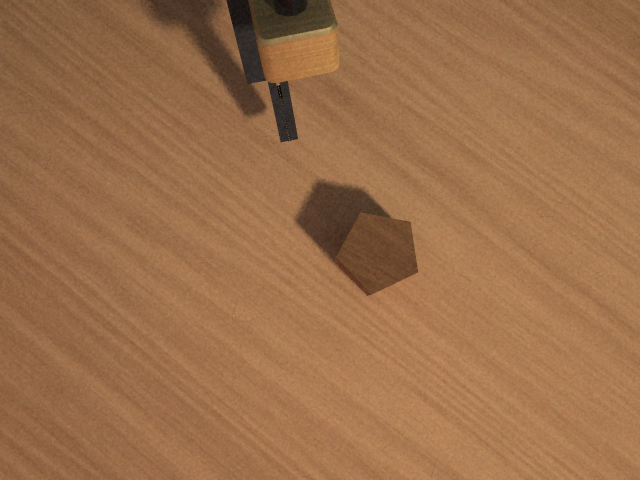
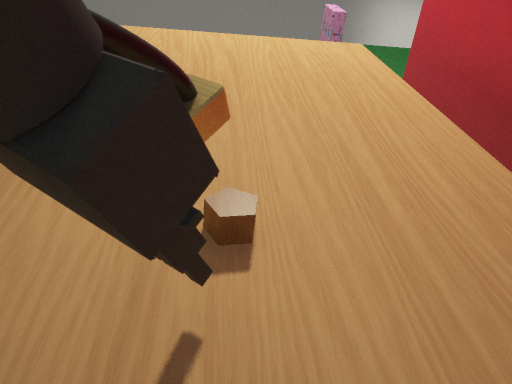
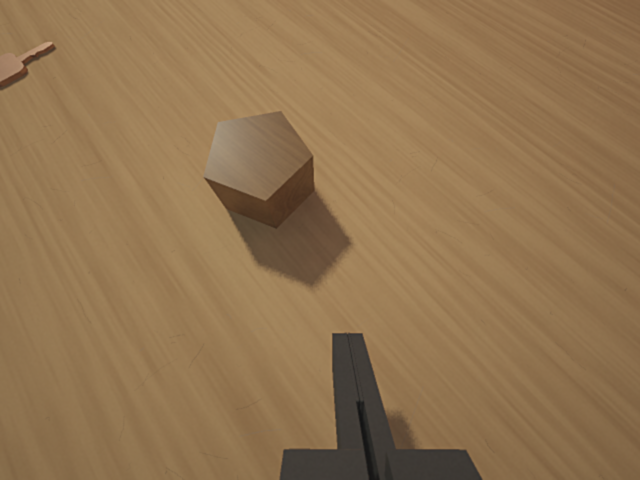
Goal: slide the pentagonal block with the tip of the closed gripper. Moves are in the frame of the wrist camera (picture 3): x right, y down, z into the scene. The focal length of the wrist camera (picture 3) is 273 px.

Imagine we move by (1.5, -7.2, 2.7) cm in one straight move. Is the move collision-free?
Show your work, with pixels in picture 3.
Path of the gripper's tip: (346, 348) to (373, 171)
Height above the table: 2.5 cm to 2.5 cm
Nothing is in the way.
Answer: Yes.

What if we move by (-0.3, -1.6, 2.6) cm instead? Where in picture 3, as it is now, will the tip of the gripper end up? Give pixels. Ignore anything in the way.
(335, 291)
